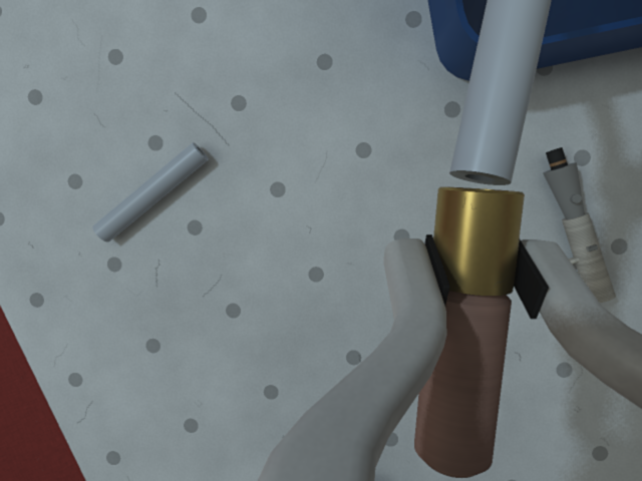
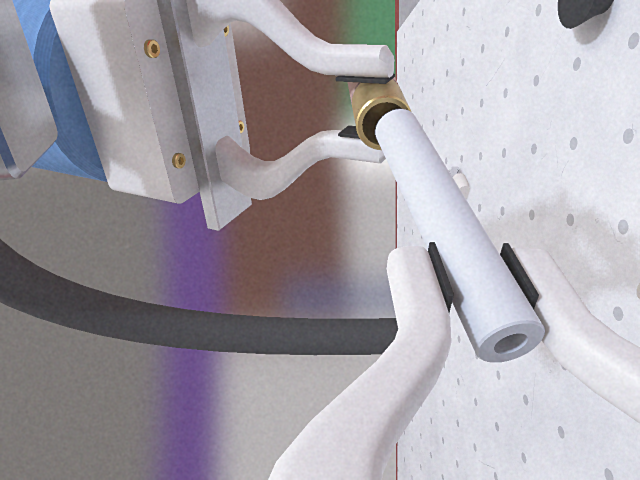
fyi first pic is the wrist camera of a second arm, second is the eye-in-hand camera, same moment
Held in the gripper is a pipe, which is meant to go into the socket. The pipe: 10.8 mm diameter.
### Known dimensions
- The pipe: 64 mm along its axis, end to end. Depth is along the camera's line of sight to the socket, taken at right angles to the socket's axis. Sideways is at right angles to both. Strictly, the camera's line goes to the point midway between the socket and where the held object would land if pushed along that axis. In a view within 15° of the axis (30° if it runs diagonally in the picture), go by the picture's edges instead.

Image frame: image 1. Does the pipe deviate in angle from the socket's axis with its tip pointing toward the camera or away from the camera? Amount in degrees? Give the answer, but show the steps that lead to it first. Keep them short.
If it were straight, the pipe would be seen about 90° from end-on
It's seen about 101° from end-on
Its tail end leans 101 - 90 = 11° away from the camera, so its tip points toward the camera
=> Toward, 11°
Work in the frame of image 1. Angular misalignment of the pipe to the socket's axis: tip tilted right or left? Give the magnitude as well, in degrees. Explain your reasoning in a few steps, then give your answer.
Tip at [479, 178]
30 mm back along its center line: [515, 16]
If it were straight, that would be at [498, 2]
The difference has a component of 19.0 px right
At about 6.06 px/mm, that's 19.0 / 6.06 = 3.1 mm
Its tail end leans asin(3.1 / 30) = 6° that way, so its tip points left
=> Left, 6°
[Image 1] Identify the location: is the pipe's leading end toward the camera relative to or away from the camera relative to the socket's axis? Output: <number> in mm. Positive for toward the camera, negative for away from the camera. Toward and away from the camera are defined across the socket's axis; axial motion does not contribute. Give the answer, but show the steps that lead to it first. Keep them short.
Image 1: tip at [479, 178], socket at [480, 189]
Image 2: tip at [396, 128], socket at [384, 124]
Let g be the gap along the axis, d the offset away from image 1's camera, and s the offset to the right in image 1
s ≈ -0.3 mm
In image 1 it looks 2.0 mm out along the axis: 1.0 g + 0.02 d = 2.0
In image 2 it looks 2.4 mm across the axis (right is positive): 0.8 d - 0.6 s = 2.4
Solving: g = 1.9 mm, d = 2.8 mm
=> -2.8
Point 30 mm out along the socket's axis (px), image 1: [499, 8]
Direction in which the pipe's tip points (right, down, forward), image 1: [-0.21, 0.98, 0.00]
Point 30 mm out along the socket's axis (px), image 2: [402, 179]
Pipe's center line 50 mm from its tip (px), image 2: [474, 276]
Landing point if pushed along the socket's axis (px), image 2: [395, 126]
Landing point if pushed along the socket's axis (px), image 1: [478, 188]
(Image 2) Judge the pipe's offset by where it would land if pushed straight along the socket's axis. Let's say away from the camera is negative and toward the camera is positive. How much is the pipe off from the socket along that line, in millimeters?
-1.5 mm
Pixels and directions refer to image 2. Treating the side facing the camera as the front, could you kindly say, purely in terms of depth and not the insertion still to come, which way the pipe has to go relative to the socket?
Toward the front
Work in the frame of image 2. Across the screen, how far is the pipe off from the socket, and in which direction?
2.4 mm to the right
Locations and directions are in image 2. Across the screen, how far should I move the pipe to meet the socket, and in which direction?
2.4 mm to the left
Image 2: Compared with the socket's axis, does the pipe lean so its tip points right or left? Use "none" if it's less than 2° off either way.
Left
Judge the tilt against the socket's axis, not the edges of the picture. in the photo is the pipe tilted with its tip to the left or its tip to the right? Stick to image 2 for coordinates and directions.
left
